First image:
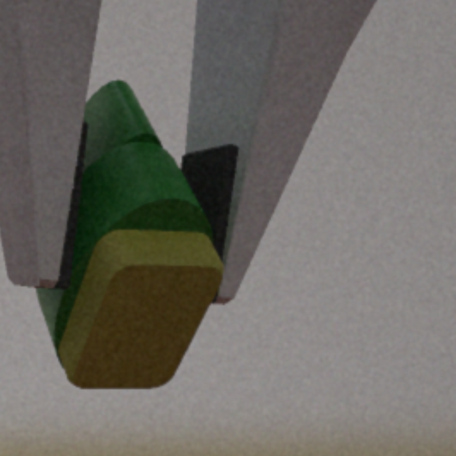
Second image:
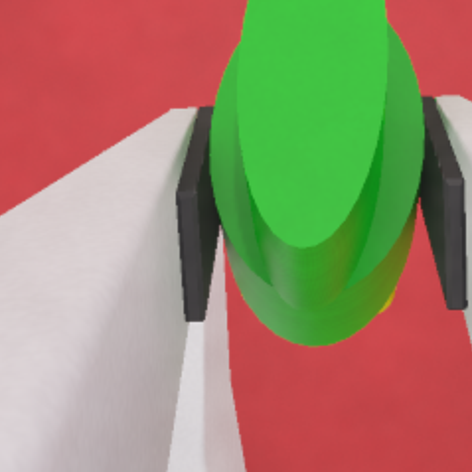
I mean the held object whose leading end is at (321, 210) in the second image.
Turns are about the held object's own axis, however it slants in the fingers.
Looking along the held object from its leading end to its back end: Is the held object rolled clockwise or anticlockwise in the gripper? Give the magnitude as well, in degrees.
anticlockwise, 5°

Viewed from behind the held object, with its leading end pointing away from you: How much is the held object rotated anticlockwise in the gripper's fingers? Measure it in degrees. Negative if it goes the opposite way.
-5

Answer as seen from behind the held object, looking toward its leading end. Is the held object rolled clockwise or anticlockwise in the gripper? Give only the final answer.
clockwise

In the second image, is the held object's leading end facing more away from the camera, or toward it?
away
